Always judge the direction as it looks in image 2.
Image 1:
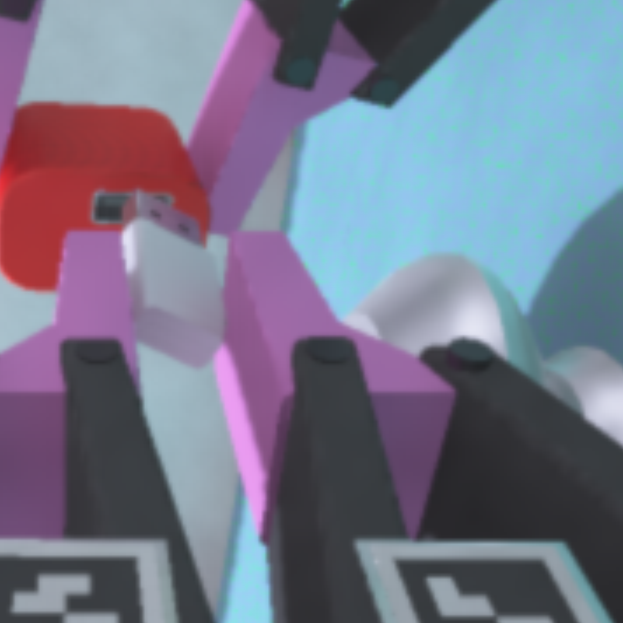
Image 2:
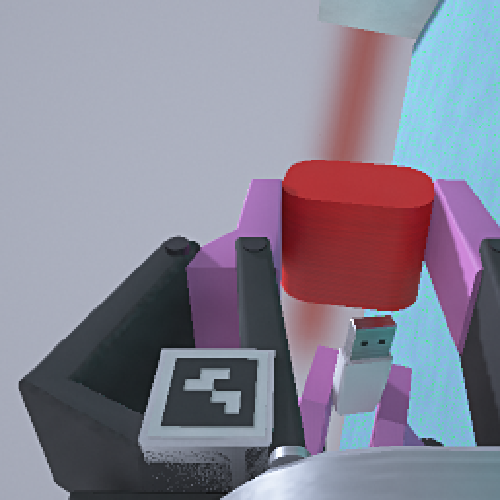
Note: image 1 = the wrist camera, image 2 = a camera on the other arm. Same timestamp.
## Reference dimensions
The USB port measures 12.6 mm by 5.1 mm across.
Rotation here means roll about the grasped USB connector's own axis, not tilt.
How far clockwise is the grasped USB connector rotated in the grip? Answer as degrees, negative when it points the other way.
-29

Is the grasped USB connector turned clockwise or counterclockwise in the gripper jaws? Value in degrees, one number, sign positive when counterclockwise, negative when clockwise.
29
